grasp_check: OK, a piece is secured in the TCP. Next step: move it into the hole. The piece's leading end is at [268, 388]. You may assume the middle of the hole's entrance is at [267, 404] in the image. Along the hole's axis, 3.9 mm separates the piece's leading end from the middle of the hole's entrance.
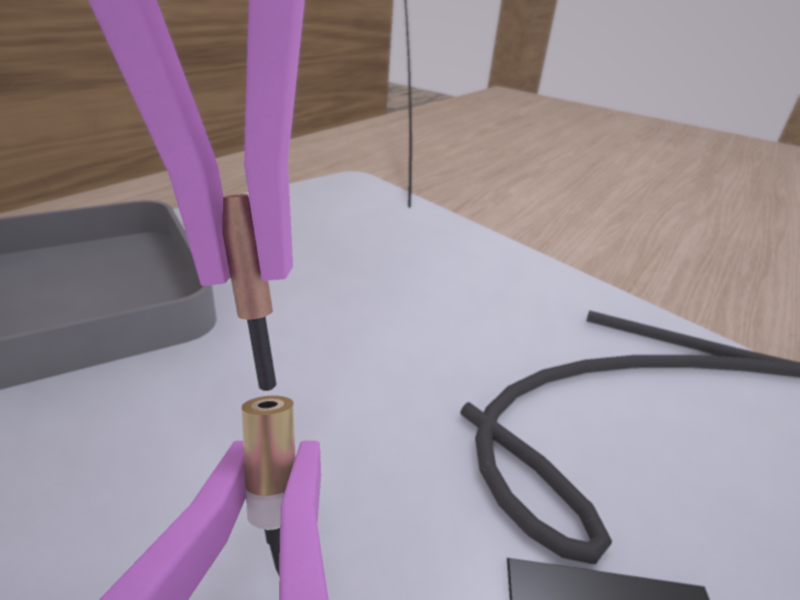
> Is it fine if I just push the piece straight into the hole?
No. Tilt the piece's back end 6° right and 7° farther from the camera, pivoting on its tip. Then guide it straight in.
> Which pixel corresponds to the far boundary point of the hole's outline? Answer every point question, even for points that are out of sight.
[267, 401]
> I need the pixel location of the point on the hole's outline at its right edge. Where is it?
[278, 403]
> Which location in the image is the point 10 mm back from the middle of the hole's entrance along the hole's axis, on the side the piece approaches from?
[265, 362]
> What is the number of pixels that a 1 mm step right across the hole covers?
4.6
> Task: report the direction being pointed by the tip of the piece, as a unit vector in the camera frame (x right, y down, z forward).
[0.07, 0.95, 0.32]
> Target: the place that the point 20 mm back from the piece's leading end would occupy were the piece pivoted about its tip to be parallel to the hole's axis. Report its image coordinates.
[264, 300]
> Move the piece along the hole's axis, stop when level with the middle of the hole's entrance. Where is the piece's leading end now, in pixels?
[268, 404]
